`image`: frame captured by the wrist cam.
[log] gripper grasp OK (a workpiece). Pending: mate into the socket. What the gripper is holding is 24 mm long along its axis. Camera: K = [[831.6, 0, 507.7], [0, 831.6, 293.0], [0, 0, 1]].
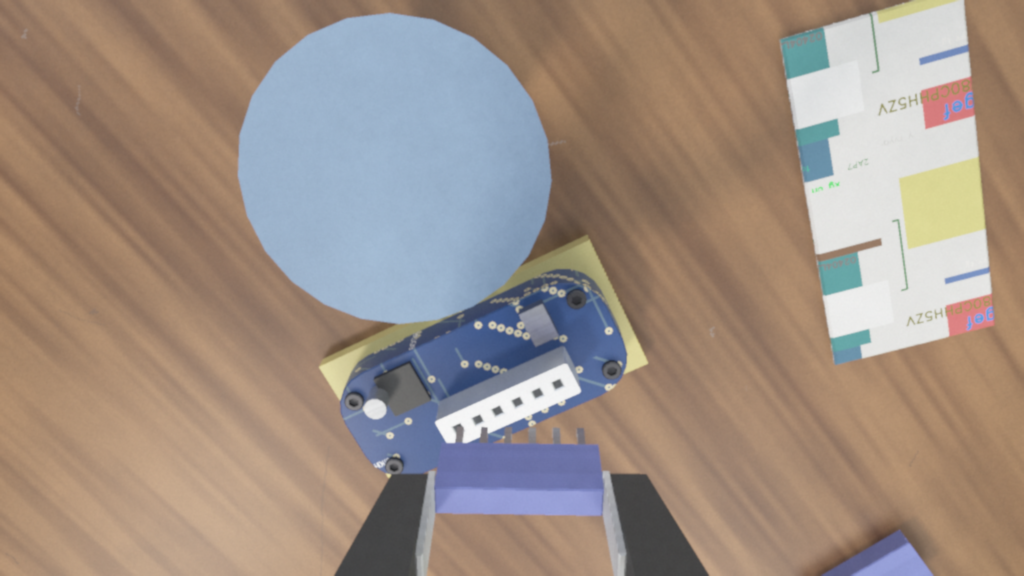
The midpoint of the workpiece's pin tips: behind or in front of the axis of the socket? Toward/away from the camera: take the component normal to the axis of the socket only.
in front

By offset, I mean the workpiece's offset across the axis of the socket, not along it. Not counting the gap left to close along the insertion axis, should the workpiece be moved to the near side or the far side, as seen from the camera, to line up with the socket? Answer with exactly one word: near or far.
far

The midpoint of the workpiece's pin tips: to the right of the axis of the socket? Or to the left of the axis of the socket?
right

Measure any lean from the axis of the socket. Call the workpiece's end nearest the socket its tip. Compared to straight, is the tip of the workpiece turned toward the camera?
Yes

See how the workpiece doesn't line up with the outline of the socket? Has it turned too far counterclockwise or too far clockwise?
clockwise

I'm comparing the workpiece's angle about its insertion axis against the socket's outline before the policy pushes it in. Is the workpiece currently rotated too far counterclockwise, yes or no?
No.

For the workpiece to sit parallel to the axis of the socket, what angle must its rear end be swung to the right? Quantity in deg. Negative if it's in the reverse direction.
+2

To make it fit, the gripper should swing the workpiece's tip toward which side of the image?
Left
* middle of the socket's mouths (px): (507, 407)
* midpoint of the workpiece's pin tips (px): (520, 430)
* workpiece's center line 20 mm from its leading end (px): (519, 489)
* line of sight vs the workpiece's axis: 34 deg
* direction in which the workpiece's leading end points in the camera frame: [0.03, -0.41, 0.91]
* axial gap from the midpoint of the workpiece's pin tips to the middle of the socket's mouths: 13.6 mm
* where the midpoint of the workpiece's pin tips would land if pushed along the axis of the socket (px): (519, 401)
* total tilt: 5 deg
